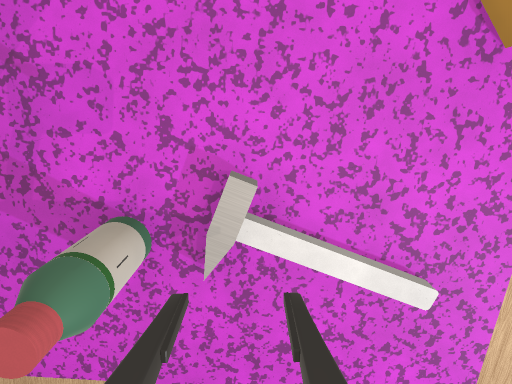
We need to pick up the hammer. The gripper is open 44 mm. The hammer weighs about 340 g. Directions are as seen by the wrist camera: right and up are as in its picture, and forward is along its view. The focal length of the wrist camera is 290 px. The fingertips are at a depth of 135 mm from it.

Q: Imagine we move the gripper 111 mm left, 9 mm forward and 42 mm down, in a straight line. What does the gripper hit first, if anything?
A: The bottle
